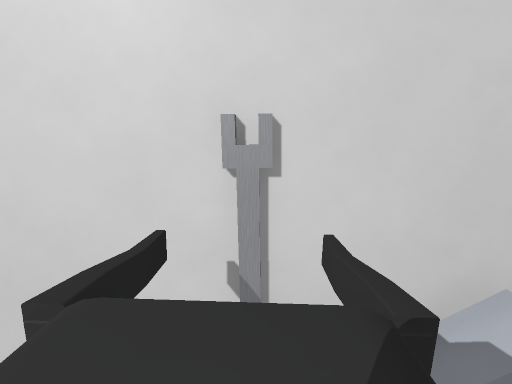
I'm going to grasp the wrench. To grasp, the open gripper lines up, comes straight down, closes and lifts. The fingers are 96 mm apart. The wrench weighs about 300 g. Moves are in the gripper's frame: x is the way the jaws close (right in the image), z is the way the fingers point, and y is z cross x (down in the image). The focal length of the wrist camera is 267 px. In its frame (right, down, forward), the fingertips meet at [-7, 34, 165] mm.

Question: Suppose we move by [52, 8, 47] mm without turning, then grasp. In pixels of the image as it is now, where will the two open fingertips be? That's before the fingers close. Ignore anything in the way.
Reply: [253, 233] and [375, 237]

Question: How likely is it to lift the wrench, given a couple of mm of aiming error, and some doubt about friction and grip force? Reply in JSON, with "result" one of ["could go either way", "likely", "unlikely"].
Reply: {"result": "unlikely"}

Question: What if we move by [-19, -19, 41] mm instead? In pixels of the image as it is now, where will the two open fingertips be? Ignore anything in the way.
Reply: [159, 199] and [286, 202]

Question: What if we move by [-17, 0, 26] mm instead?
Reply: [156, 230] and [290, 234]

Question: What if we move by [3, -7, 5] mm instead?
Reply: [173, 231] and [325, 235]

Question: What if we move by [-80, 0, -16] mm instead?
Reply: [17, 252] and [185, 257]

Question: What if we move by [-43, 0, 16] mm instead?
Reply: [112, 234] and [253, 238]

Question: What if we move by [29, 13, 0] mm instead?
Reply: [213, 266] and [367, 271]

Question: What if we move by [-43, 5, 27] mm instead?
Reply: [121, 236] and [253, 240]
